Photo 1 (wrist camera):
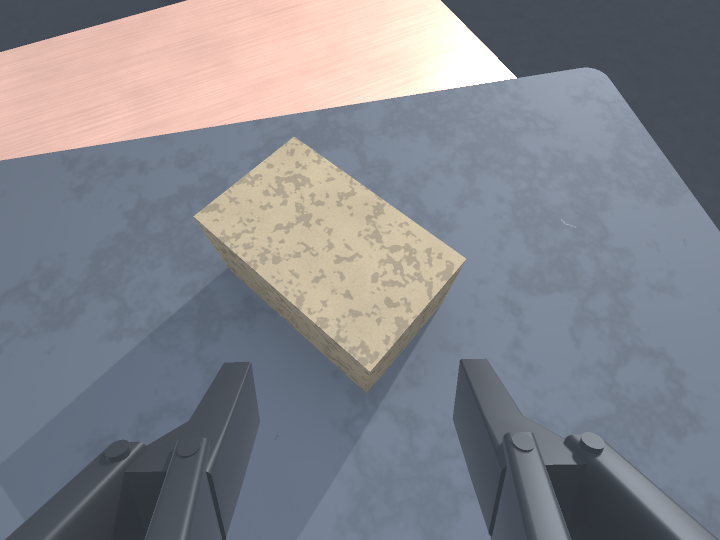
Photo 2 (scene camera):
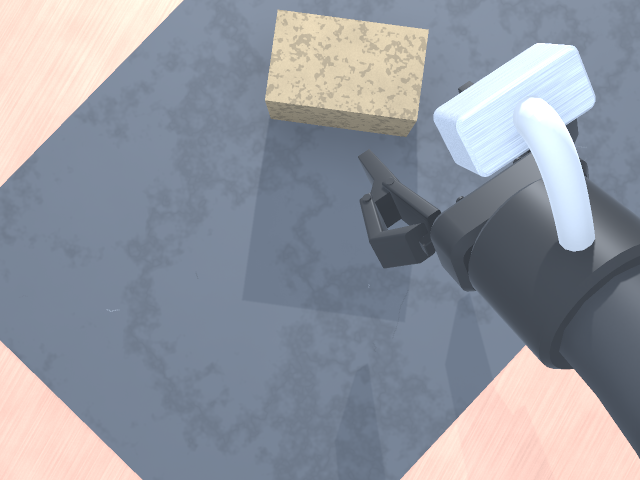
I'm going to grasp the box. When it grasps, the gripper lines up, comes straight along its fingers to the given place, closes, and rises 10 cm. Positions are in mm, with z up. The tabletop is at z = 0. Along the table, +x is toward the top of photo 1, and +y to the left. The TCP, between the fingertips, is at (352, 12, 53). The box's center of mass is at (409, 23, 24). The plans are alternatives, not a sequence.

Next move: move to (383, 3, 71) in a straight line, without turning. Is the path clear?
Yes

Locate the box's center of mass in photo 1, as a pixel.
(330, 264)

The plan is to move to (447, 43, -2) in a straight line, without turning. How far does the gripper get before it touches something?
About 27 mm

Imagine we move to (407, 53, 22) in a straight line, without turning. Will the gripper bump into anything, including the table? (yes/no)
yes

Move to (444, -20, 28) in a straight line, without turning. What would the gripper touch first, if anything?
The box
